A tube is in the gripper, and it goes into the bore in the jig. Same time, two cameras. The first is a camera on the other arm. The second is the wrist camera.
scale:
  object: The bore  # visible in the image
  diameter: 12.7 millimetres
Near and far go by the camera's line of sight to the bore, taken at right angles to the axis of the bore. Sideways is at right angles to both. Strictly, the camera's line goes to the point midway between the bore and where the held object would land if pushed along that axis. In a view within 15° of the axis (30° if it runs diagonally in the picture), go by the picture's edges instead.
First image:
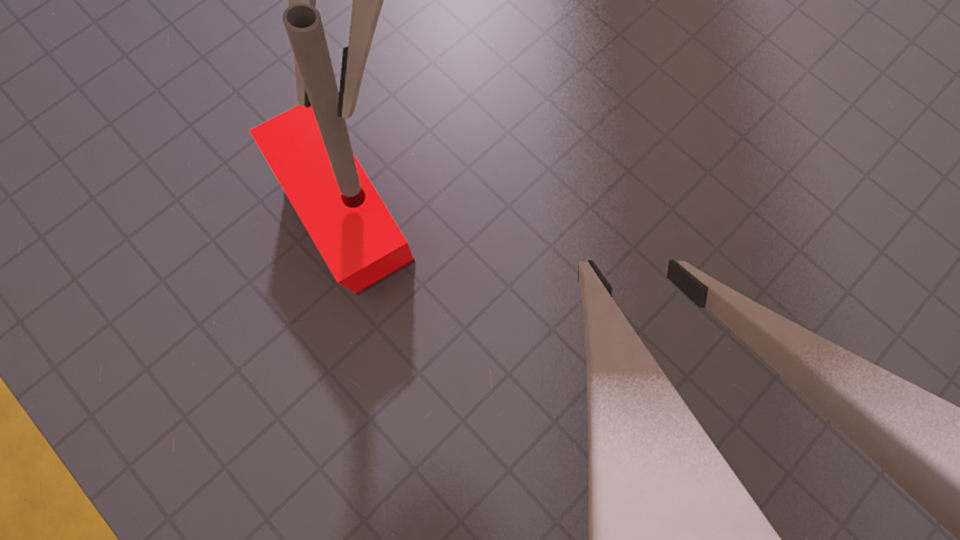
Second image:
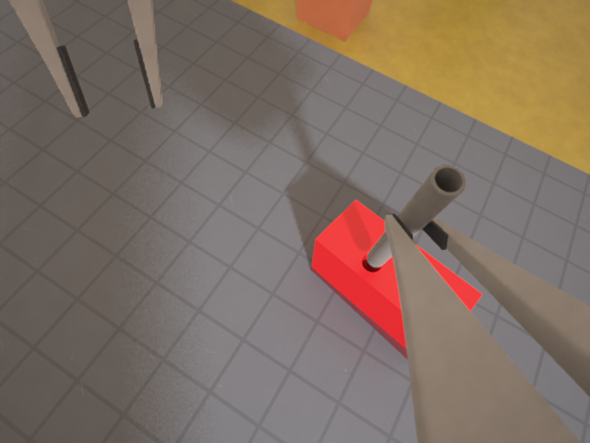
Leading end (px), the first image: (349, 187)
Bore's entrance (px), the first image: (353, 196)
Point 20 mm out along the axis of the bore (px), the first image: (345, 183)
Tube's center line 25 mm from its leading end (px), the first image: (342, 160)
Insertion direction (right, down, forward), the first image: [-0.07, 0.16, 0.98]
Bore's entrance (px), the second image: (371, 262)
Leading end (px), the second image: (376, 258)
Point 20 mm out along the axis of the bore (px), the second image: (378, 249)
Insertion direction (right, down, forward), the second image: [-0.01, 0.48, 0.88]
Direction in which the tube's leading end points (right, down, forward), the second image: [0.00, 0.33, 0.95]
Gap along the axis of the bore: 11.0 mm
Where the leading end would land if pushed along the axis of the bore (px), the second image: (372, 265)
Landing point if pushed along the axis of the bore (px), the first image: (354, 193)
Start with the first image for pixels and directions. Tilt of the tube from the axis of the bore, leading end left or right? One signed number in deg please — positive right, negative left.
-8
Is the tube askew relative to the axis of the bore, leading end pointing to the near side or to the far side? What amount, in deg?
6° to the near side
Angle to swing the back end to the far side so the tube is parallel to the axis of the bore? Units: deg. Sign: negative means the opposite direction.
-6
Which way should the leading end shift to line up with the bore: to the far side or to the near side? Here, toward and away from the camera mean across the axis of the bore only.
Near side
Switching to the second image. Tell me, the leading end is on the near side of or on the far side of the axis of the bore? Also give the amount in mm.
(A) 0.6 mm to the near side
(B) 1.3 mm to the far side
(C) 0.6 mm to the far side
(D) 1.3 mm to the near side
D
